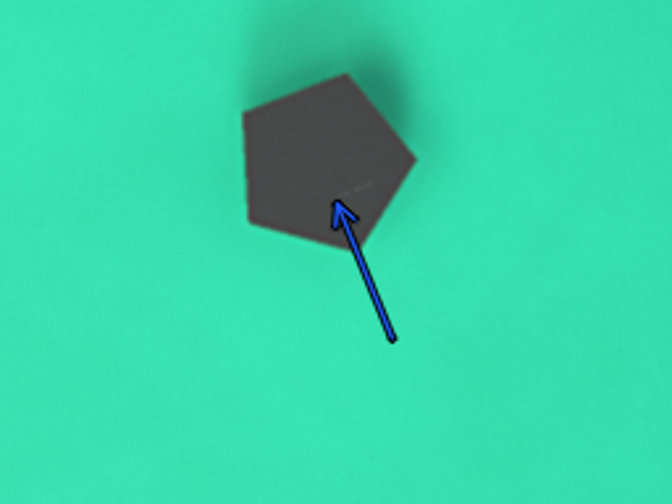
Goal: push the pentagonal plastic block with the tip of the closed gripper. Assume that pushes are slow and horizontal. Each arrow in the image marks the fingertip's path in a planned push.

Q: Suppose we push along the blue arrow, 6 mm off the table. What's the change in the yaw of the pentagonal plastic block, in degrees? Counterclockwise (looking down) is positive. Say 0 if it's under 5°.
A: 0
